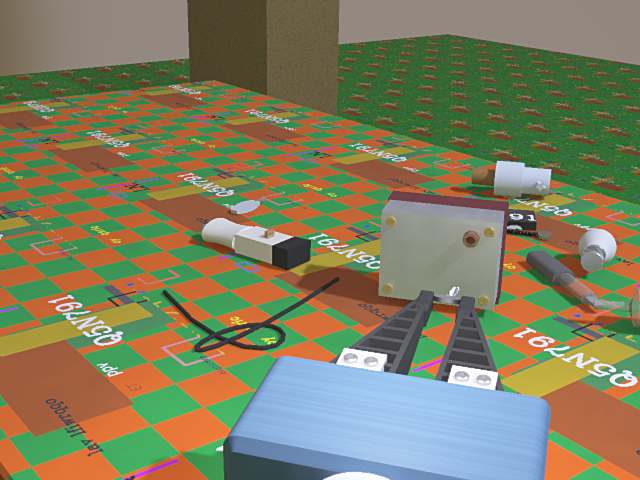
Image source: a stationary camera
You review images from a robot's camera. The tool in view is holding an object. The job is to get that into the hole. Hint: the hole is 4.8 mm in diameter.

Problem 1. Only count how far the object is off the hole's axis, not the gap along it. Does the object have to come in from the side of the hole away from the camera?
Yes

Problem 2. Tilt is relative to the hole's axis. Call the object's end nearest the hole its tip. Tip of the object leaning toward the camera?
No

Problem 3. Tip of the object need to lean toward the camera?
Yes
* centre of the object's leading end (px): (455, 290)
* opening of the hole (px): (470, 240)
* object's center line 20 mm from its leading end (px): (450, 296)
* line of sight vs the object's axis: 11 degrees
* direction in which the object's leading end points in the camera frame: [0.27, -0.08, 0.96]
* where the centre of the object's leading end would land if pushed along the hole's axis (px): (468, 255)
